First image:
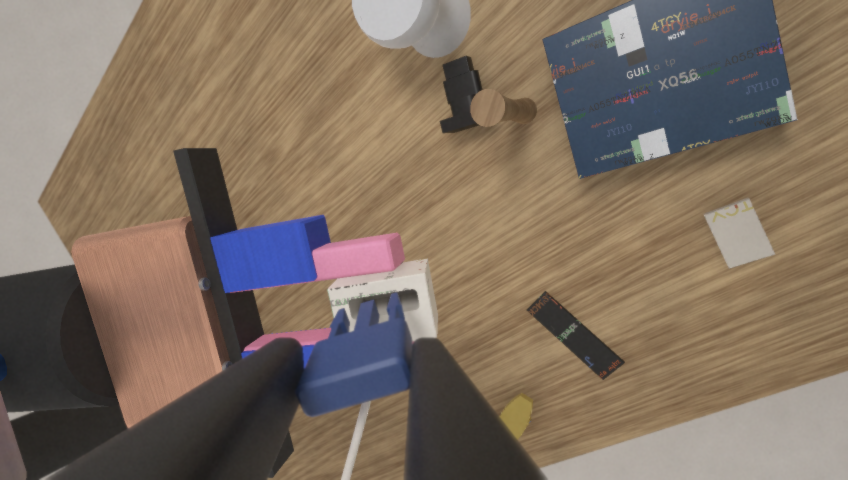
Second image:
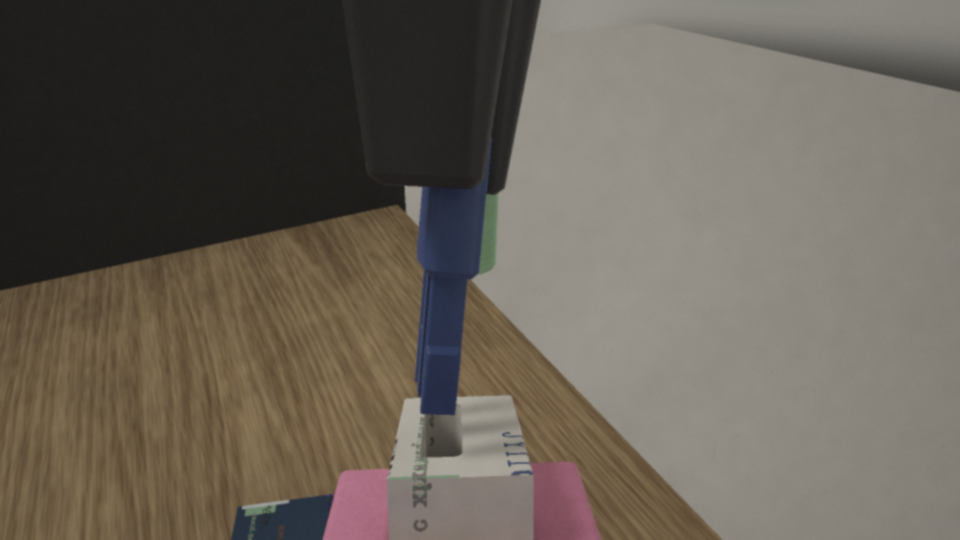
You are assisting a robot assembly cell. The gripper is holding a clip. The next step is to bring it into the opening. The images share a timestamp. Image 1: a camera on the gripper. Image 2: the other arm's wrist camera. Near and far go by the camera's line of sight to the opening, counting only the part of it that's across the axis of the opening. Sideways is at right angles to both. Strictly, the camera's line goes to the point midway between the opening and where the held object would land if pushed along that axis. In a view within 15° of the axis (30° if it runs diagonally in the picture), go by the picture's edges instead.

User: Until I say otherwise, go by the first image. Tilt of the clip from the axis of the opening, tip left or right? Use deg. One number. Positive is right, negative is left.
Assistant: -6

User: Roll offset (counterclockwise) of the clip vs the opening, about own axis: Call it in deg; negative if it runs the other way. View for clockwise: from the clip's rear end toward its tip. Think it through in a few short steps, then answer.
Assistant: Across its tip, its midline runs from (340, 317) to (400, 300)
Matched to the opening, that would run from (339, 314) to (400, 303)
So it's rolled about 7° counterclockwise
Answer: 7

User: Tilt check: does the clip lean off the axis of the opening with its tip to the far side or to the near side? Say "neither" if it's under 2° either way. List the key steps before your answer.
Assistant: If it were straight, the clip would be seen about 20° from end-on
It's seen about 24° from end-on
Its rear end leans 24 - 20 = 4° to the far side, so its tip points to the near side
Answer: Near side

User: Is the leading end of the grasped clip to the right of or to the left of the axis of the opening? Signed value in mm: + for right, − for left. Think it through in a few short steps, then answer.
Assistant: Tip at (370, 308), opening at (383, 304)
Gap along the axis ≈ 7.3 mm
Pushed straight in, it lands at (373, 301)
Its miss has a component of 10.0 px left
Scale that way ≈ 3.05 px/mm
Offset = 10.0 / 3.05 = 3.3 mm
Answer: -3.3

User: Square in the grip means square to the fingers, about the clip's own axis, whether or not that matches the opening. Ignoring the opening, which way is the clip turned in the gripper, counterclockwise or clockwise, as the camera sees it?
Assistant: It's turned counterclockwise in the gripper.

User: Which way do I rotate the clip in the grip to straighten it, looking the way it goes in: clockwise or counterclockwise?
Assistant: clockwise
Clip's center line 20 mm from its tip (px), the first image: (364, 338)
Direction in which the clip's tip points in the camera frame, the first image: [-0.03, -0.27, 0.96]
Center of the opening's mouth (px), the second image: (442, 427)
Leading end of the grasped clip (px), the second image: (433, 395)
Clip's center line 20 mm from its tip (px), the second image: (443, 282)
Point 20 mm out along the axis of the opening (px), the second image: (439, 320)
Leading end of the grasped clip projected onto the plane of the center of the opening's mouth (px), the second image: (434, 434)
